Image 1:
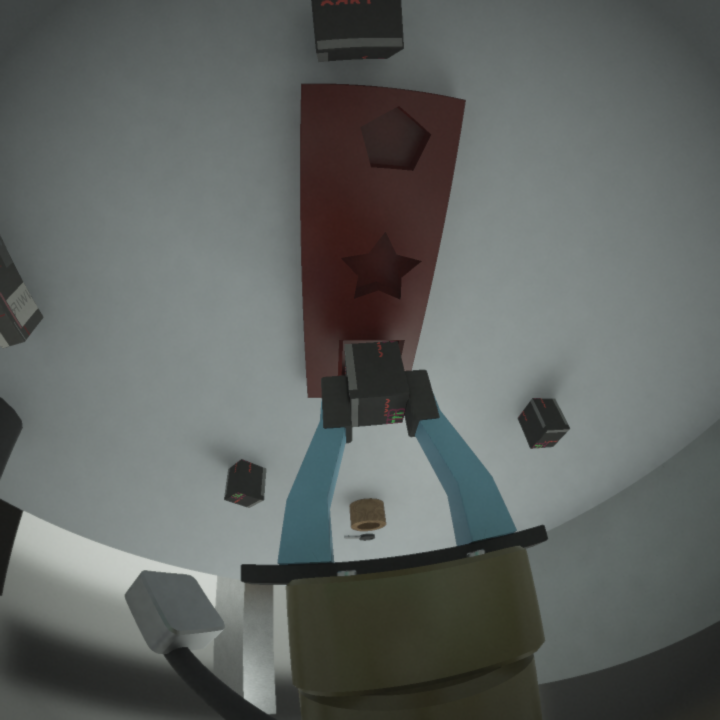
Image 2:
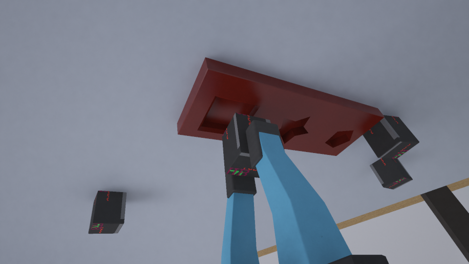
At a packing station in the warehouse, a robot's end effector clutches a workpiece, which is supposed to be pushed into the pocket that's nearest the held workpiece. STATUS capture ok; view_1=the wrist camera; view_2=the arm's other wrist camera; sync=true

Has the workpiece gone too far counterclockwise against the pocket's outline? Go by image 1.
Yes
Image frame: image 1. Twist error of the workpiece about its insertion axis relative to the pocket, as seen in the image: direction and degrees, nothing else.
counterclockwise 3.8°
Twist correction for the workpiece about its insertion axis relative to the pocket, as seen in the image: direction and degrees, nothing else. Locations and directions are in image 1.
clockwise 3.8°
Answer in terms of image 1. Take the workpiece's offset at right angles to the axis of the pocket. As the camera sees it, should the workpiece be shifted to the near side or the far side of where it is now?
the far side
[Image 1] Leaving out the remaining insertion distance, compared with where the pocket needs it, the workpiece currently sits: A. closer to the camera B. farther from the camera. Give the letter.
A
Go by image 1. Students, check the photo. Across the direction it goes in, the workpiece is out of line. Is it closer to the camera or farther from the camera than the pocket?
Closer
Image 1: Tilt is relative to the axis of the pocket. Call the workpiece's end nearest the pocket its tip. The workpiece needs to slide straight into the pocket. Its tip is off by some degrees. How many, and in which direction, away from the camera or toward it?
5.9 degrees, toward the camera.
